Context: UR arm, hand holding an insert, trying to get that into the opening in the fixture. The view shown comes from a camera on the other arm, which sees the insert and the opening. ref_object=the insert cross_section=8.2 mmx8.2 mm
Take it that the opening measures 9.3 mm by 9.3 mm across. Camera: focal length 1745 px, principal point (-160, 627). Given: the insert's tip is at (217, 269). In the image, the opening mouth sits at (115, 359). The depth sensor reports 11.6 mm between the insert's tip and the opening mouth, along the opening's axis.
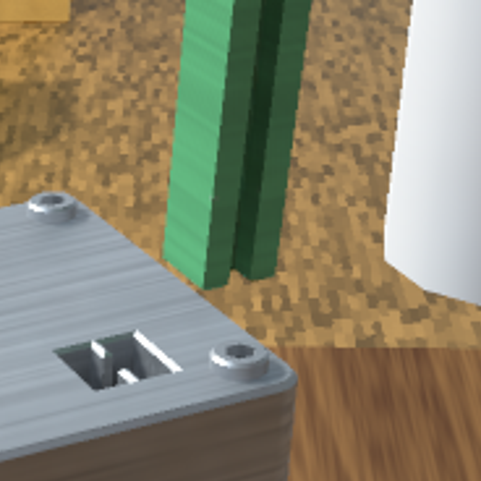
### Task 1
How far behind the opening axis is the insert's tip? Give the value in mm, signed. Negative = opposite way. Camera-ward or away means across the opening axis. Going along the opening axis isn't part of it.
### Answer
-2.2
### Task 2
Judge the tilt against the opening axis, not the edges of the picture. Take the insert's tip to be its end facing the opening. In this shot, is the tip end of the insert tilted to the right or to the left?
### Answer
It's tilted to the left.
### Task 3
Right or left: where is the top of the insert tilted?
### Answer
right
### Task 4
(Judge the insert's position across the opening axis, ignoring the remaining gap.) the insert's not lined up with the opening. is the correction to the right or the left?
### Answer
to the left
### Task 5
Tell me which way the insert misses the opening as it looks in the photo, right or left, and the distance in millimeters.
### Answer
Right, 10.0 millimeters
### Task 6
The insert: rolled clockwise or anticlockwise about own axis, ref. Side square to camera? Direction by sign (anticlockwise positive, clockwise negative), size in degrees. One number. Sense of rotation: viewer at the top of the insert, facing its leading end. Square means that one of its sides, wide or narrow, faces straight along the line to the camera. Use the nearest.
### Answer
32.5
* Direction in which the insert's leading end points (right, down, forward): [0.02, 0.81, 0.59]
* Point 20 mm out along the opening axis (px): (121, 181)
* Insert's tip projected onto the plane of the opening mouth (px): (210, 371)
